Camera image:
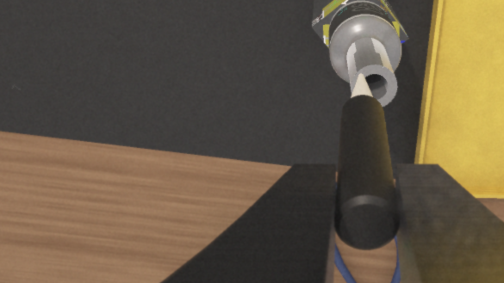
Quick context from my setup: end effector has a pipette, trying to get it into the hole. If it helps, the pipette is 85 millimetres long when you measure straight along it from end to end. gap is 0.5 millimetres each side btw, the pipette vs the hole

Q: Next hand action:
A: Swing the pipette's tail end 2° right and 3° farther from the camera, pivoting on its leading end. Move the pipette 3.4 mm right and 7.7 mm farther from the camera. Then slide it straight in.
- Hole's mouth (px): [374, 87]
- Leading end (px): [361, 76]
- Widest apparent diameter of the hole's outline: 28 px
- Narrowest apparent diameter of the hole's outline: 26 px
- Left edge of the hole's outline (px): [360, 90]
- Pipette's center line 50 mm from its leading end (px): [363, 141]
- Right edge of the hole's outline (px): [387, 84]
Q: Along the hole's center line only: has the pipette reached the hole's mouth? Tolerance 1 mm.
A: No
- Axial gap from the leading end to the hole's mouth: 7.9 mm
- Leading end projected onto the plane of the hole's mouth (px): [359, 68]
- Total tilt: 4°
